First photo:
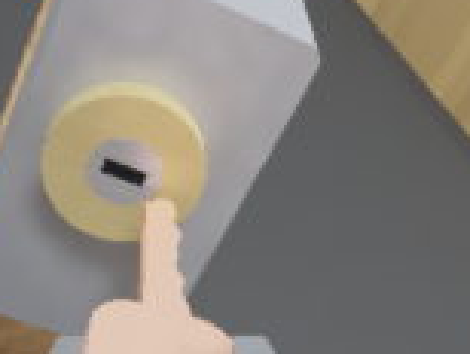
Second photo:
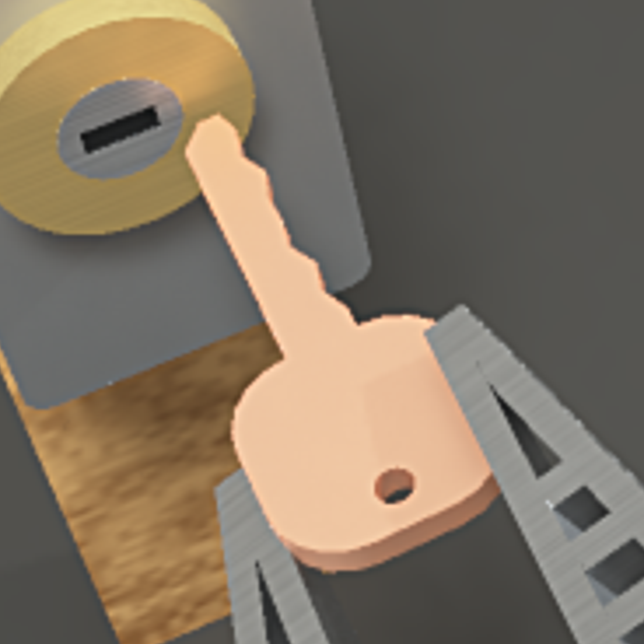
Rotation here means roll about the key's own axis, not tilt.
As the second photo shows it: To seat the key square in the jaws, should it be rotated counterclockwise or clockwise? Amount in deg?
19° counterclockwise

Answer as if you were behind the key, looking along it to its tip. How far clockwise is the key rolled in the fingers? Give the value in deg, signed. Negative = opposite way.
19

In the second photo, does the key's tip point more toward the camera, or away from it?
Away

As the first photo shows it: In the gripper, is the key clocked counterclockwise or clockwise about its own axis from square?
Clockwise

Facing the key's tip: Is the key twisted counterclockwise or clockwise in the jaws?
Counterclockwise
